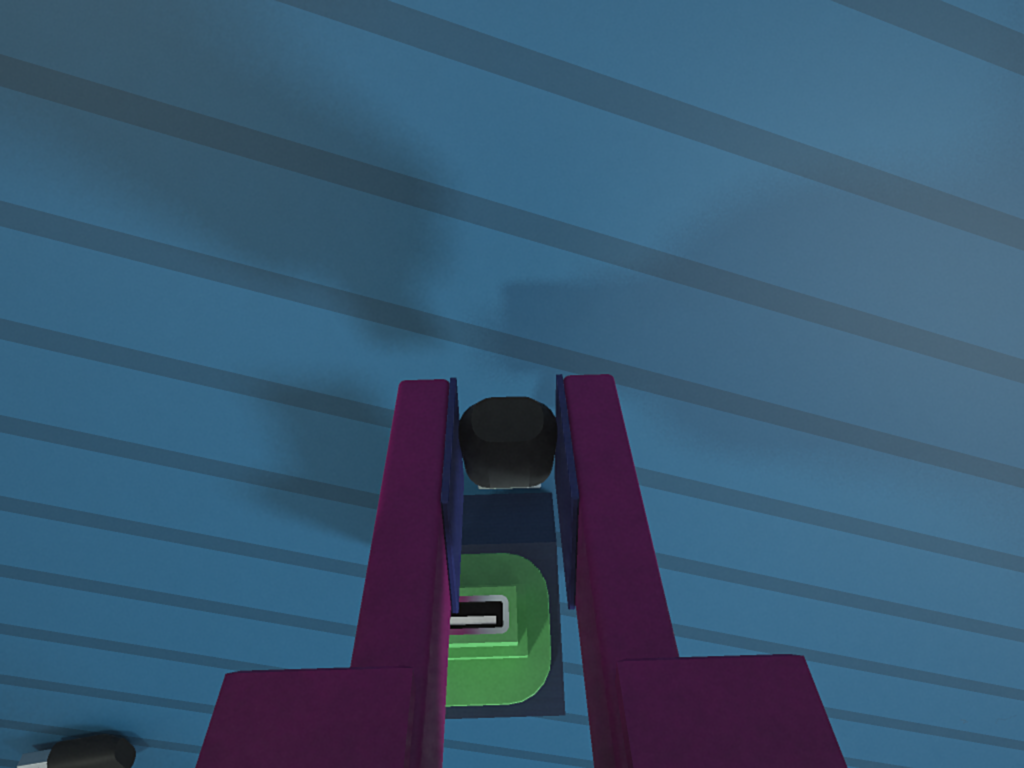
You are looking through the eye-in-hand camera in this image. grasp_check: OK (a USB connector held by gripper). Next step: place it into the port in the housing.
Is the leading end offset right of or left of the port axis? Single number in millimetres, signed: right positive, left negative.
7.4
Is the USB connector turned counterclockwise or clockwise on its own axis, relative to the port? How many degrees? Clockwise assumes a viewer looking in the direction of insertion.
0 degrees
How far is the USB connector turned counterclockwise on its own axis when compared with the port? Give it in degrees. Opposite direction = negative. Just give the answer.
0
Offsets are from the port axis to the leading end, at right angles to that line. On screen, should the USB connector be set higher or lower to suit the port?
lower
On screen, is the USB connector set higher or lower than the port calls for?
higher
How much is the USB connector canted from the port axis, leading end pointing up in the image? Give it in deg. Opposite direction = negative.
0
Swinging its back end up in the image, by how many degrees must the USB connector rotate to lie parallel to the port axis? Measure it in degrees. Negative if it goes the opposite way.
0
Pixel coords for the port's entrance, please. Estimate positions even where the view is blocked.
(470, 615)
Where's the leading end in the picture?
(509, 477)
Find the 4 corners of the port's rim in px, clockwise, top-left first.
(437, 602), (502, 600), (503, 627), (437, 629)
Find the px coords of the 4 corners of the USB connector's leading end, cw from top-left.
(478, 466), (539, 464), (540, 487), (478, 489)
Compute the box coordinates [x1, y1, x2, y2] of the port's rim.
[437, 600, 503, 629]
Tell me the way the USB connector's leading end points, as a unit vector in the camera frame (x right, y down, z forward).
[0.01, 0.37, 0.93]
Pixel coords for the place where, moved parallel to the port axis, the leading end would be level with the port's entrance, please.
(509, 485)
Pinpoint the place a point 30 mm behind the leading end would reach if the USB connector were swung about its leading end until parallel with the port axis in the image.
(507, 428)
